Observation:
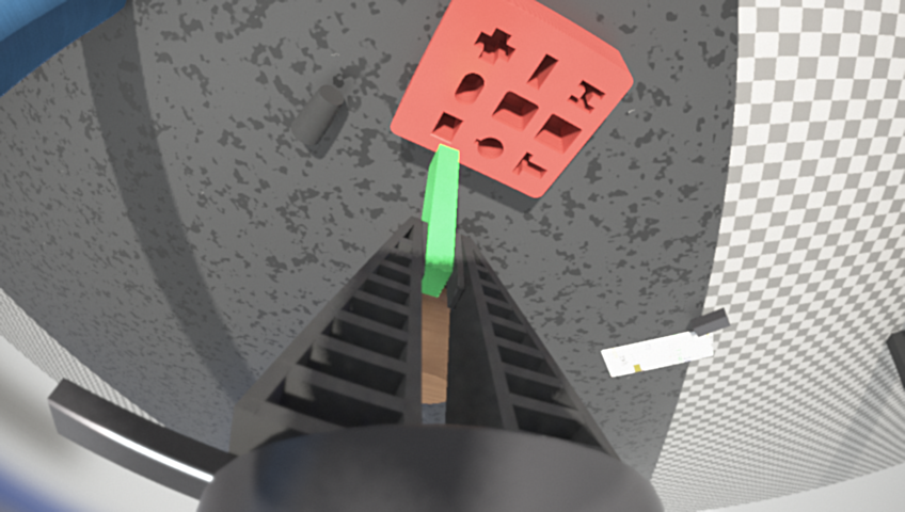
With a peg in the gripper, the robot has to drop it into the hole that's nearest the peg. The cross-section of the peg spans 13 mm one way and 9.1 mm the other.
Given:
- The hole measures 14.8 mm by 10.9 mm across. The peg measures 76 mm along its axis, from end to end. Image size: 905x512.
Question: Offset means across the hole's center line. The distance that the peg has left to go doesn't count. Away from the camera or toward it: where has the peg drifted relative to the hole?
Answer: Toward it
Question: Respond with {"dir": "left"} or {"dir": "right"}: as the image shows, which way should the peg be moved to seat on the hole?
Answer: {"dir": "left"}
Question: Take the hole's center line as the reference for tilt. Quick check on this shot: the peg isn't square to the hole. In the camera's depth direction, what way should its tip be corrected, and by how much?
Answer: Toward the camera, 4.6°
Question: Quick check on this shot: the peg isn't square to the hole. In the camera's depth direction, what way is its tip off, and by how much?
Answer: Away from the camera, 4.6°
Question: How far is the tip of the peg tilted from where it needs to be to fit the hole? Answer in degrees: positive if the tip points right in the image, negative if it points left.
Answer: -3.2°
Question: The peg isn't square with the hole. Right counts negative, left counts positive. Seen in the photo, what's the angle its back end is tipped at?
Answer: -3.2°
